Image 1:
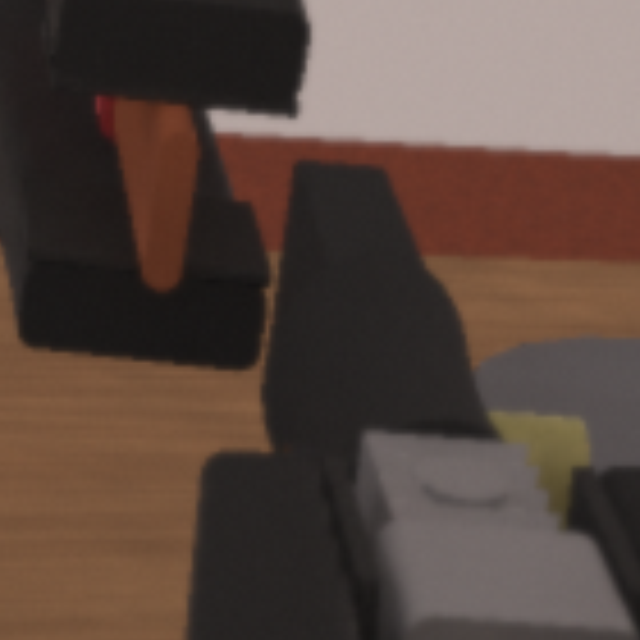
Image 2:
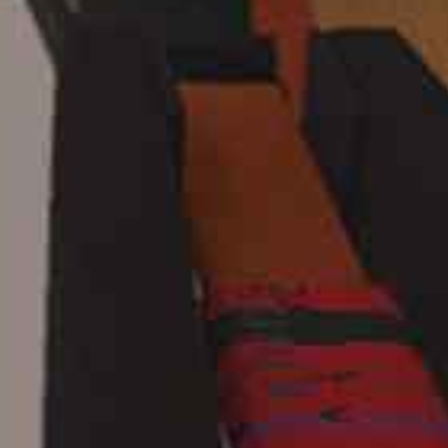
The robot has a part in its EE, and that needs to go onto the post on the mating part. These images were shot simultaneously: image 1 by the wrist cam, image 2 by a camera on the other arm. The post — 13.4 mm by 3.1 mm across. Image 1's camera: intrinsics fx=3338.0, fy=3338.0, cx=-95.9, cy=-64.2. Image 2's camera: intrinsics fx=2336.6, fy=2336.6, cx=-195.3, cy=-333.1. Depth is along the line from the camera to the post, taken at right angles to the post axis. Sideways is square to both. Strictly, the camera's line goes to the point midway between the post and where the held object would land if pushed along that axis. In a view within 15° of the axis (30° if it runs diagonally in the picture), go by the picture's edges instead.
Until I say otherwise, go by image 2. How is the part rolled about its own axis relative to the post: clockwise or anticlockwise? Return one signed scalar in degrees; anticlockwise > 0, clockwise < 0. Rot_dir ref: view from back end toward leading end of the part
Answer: +1
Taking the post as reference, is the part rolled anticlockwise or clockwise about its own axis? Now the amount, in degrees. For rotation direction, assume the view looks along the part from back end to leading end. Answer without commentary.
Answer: Anticlockwise, 1 degree
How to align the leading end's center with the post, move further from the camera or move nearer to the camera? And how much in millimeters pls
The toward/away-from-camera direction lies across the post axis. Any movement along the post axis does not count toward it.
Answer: Nearer, 12.1 mm
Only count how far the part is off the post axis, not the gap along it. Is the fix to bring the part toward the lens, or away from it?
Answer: Toward the lens, 12.1 mm.
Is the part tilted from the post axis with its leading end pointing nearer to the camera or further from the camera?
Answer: Nearer
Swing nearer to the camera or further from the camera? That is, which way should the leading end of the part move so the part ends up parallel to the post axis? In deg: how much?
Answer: Further, 2 degrees
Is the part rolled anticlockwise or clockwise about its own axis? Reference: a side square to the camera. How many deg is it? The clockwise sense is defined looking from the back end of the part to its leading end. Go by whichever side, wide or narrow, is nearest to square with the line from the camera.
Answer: Anticlockwise, 19 degrees
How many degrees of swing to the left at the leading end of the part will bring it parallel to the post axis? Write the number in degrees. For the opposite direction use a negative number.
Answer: -2
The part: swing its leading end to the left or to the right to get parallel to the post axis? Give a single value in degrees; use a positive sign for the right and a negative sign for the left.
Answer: +2
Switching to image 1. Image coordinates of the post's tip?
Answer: (170, 212)
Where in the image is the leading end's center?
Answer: (325, 265)
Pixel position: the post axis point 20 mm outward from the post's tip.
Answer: (191, 305)
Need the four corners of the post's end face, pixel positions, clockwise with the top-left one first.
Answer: (163, 132), (201, 136), (178, 291), (140, 286)
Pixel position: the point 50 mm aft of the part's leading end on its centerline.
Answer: (430, 571)
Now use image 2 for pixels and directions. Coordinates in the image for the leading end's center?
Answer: (219, 200)
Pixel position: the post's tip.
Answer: (213, 99)
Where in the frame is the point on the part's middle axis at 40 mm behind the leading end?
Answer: (173, 39)
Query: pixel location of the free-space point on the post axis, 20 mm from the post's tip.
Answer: (181, 14)
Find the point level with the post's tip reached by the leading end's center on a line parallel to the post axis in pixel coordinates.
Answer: (225, 218)
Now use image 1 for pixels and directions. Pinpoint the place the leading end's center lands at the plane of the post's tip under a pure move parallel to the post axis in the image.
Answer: (319, 249)
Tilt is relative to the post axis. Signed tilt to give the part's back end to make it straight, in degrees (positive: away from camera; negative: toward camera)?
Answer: -2°
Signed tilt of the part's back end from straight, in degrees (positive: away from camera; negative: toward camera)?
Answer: +2°
